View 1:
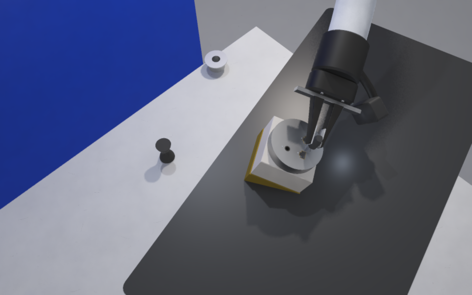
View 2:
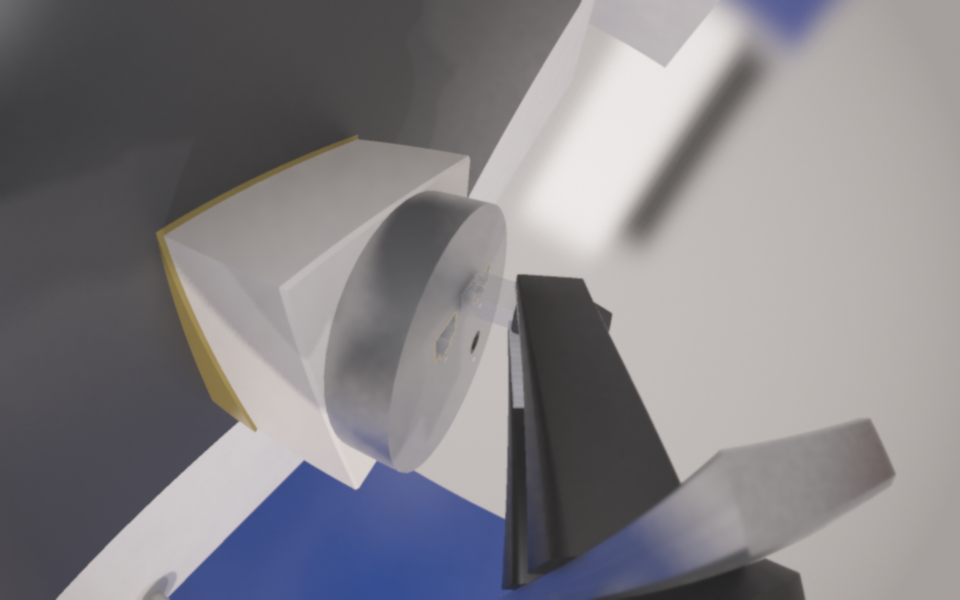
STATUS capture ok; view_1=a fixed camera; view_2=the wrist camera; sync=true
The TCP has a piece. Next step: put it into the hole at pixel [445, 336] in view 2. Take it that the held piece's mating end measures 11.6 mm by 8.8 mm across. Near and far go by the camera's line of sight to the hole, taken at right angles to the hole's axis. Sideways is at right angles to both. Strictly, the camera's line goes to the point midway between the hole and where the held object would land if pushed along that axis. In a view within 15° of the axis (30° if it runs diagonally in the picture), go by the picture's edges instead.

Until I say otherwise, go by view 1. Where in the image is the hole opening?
[306, 140]
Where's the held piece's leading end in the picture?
[307, 149]
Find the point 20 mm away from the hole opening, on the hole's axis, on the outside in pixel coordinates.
[312, 134]
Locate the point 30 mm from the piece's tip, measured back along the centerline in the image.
[316, 141]
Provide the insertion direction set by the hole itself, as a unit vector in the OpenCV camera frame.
[-0.28, 0.40, 0.87]
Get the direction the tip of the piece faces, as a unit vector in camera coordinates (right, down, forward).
[-0.29, 0.41, 0.87]
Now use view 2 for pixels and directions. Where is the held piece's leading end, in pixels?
[468, 290]
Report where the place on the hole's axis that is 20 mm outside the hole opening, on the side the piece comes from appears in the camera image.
[517, 361]
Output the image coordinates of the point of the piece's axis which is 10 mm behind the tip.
[502, 301]
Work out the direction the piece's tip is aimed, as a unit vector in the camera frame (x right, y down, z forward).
[-0.93, -0.29, 0.24]
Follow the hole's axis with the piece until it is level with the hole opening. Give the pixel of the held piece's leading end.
[468, 290]
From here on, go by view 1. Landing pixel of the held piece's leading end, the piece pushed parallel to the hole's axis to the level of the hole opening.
[307, 149]
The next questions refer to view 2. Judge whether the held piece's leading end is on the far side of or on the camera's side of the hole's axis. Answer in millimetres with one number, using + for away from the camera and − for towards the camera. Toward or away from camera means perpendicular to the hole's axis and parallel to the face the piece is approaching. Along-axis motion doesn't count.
+7
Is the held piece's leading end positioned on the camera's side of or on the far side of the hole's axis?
Far side
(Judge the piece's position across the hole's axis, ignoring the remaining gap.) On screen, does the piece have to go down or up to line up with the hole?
Down
